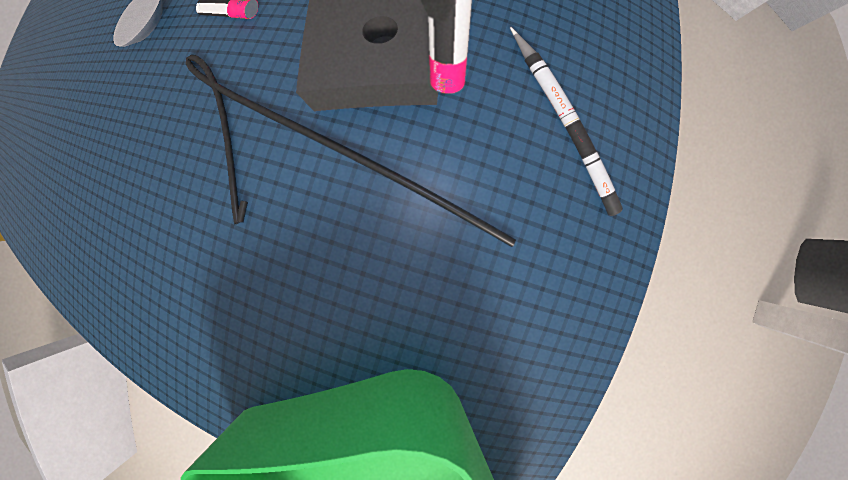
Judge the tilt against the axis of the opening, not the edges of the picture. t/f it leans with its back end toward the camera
false
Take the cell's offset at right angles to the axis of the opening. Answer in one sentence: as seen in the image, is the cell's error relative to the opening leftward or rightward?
Its error is rightward.
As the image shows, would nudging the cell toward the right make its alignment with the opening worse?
Yes
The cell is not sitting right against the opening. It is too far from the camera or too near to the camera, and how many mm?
Too near to the camera, by 35 mm.
